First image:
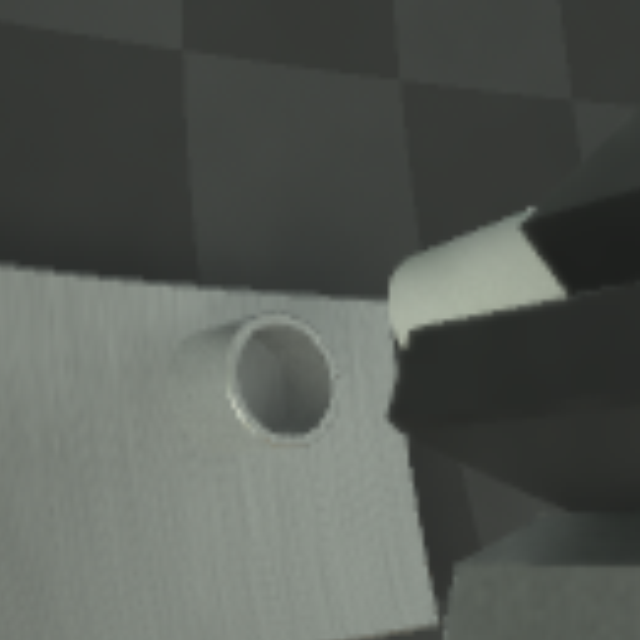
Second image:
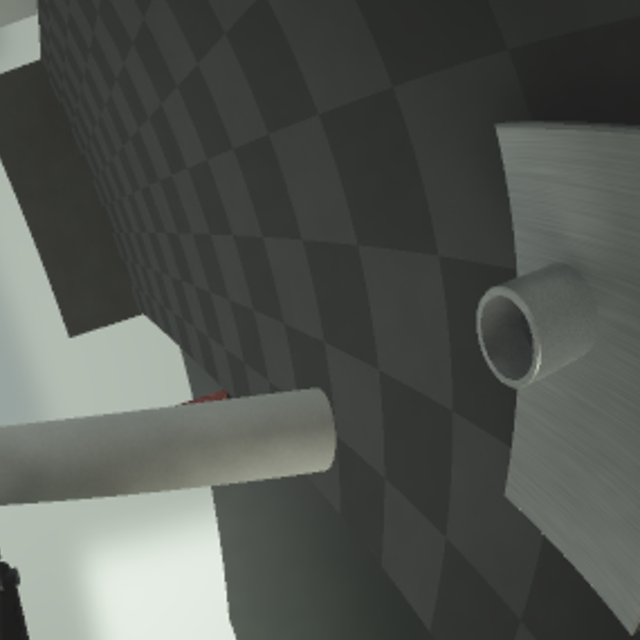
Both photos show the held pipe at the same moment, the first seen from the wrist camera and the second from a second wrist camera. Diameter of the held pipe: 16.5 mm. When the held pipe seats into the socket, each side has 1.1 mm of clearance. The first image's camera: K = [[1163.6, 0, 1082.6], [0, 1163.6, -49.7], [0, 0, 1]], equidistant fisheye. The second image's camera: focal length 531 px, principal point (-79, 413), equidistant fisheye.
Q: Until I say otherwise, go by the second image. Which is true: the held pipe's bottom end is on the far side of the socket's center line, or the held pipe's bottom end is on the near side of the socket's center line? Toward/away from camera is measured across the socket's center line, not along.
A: far side
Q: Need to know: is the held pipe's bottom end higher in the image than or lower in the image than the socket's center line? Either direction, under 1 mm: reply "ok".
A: lower
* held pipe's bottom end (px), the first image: (435, 317)
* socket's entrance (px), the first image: (285, 379)
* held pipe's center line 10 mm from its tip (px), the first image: (487, 298)
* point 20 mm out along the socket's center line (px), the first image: (344, 368)
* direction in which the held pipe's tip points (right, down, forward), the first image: [-0.92, 0.38, 0.12]
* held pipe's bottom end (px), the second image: (320, 429)
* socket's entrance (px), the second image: (506, 338)
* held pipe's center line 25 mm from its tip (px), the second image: (206, 444)
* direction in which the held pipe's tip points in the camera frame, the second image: [0.92, -0.12, -0.37]
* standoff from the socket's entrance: 5.3 cm
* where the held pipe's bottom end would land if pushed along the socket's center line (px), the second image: (496, 357)
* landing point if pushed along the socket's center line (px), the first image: (254, 358)
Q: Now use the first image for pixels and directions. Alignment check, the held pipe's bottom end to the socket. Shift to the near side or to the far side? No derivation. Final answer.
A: far side
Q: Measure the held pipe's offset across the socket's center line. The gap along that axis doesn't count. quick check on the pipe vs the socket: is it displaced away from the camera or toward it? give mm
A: toward the camera, 5 mm
